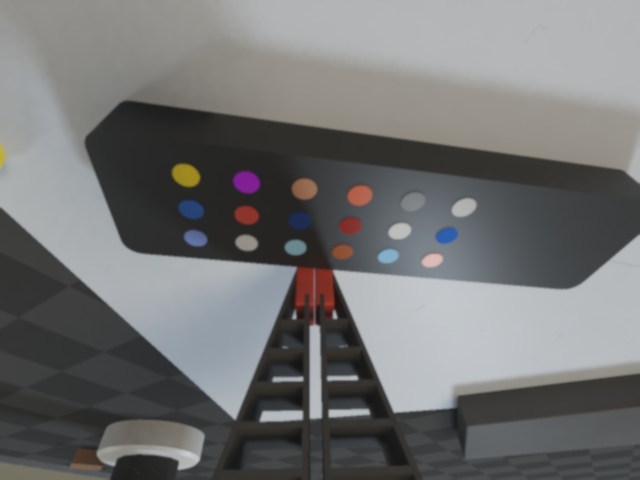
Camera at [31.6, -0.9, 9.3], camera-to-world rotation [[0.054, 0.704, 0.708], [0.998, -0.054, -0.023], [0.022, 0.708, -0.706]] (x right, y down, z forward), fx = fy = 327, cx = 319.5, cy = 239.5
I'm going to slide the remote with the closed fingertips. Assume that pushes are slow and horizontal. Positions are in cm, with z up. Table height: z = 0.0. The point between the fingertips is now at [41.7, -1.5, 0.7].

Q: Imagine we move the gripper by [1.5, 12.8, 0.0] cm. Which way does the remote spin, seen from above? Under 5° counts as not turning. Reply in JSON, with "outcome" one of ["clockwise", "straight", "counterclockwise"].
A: {"outcome": "straight"}
